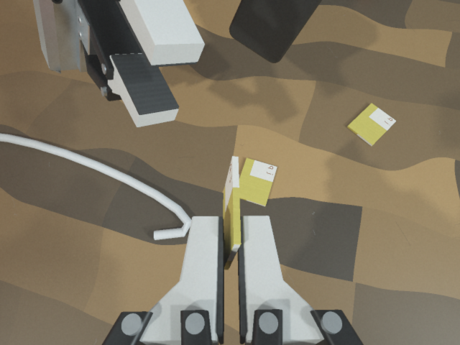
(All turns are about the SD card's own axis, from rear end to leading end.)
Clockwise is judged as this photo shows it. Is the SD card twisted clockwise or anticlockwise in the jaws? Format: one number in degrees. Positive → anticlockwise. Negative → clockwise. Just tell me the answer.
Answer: -9
